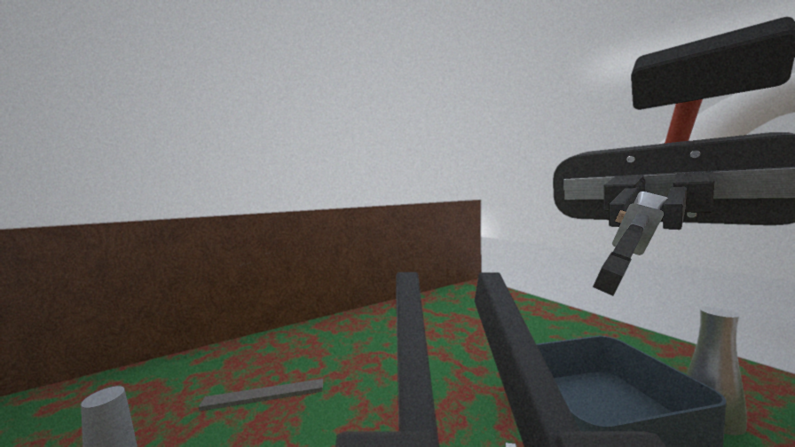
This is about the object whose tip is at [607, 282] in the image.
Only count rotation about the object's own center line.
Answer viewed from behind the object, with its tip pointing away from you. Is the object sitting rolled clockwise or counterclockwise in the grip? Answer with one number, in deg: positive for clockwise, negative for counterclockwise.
-19
